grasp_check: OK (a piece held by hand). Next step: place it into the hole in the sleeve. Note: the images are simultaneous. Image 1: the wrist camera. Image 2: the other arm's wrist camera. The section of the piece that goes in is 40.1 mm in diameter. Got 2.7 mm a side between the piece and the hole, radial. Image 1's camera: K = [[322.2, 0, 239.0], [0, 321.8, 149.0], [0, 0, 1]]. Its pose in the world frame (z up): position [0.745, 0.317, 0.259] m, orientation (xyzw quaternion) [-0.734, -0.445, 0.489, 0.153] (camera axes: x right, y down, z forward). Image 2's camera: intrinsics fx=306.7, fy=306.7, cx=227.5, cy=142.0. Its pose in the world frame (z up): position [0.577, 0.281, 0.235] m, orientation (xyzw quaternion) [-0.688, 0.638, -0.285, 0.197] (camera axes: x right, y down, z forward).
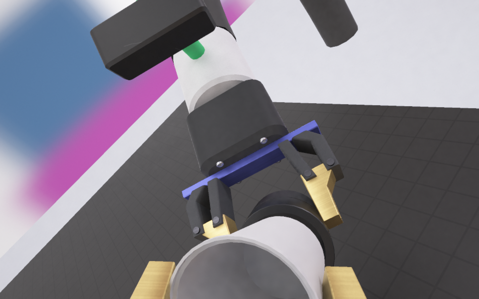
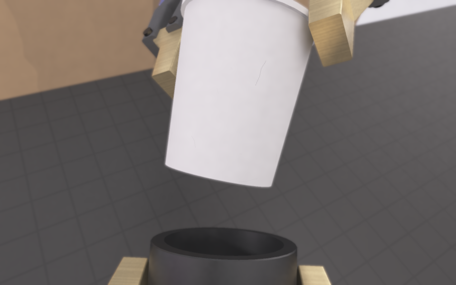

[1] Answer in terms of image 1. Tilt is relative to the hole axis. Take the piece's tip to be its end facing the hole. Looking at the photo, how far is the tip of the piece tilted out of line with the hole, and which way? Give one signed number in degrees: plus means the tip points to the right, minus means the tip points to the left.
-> 10°
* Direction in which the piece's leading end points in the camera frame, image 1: [0.35, -0.01, 0.94]
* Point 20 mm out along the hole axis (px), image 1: [281, 267]
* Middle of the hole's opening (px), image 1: [283, 253]
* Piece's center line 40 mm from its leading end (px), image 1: [256, 294]
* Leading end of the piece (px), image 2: [218, 174]
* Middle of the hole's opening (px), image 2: [224, 239]
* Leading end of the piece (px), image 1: [281, 258]
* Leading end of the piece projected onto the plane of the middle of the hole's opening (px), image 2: [215, 242]

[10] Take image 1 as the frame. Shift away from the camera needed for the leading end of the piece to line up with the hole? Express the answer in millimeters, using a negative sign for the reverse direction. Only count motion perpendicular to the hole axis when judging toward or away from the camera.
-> 6.4

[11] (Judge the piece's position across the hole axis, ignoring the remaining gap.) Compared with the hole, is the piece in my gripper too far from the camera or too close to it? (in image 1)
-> It's too close to the camera.
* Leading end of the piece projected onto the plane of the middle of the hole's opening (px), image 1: [283, 242]
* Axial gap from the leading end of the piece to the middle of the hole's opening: 25.2 mm
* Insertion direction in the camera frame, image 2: [-0.05, 0.99, -0.10]
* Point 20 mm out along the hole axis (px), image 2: [226, 187]
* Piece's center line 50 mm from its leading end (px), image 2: [245, 44]
